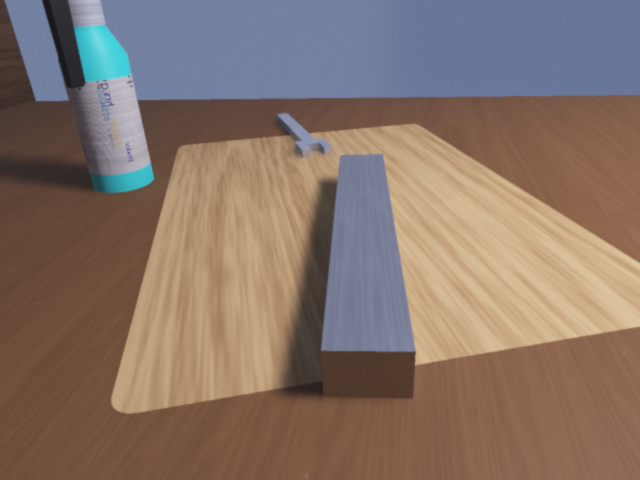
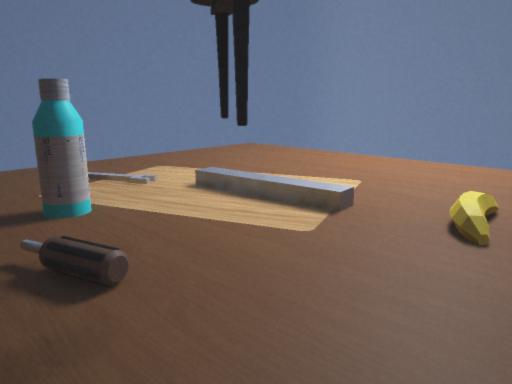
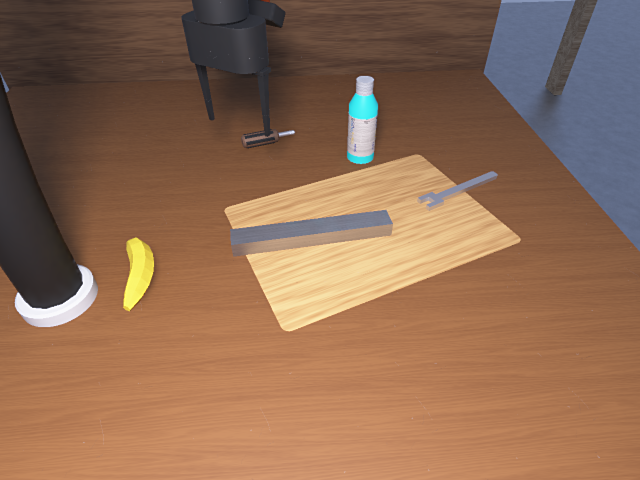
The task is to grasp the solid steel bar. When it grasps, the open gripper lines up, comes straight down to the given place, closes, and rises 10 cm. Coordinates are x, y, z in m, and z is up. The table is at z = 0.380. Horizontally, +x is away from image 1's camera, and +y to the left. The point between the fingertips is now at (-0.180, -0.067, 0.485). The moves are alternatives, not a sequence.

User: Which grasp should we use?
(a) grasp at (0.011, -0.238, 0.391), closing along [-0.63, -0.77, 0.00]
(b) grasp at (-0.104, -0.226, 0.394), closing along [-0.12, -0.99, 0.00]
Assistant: (b)

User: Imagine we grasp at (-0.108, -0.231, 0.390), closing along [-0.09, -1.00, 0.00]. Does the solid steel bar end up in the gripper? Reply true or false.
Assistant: true

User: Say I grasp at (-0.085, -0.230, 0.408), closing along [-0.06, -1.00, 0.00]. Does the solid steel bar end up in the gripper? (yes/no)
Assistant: no
